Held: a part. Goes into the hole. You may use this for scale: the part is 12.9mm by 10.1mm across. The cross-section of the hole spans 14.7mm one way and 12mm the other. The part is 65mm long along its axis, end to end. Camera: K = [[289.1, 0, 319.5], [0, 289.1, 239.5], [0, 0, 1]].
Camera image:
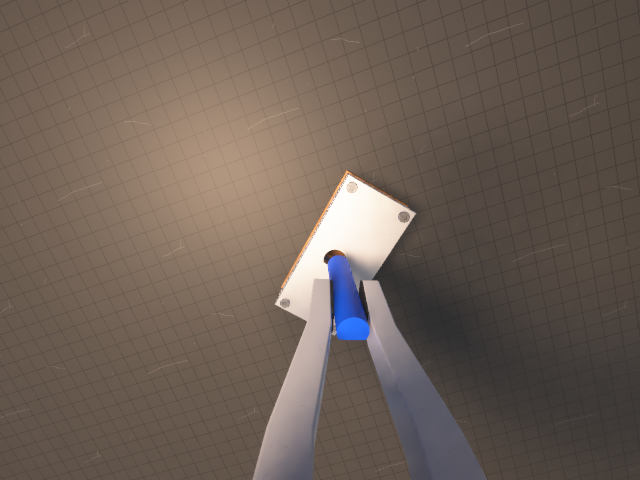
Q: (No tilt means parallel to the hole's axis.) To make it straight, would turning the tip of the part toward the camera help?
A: No
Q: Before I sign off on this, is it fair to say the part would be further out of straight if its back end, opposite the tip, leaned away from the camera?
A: Yes
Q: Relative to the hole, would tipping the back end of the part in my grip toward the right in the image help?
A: No
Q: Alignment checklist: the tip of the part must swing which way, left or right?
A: right
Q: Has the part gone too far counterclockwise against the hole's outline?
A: Yes
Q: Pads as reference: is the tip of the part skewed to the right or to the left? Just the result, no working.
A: Left
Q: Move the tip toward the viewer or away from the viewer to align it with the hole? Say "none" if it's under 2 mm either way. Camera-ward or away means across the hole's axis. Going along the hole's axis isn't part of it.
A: none
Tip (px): (338, 265)
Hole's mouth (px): (334, 260)
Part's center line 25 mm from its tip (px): (342, 284)
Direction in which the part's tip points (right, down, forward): [-0.03, -0.31, 0.95]
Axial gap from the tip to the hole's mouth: 0.89 cm
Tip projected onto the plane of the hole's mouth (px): (338, 260)
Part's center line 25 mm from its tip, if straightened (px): (338, 282)
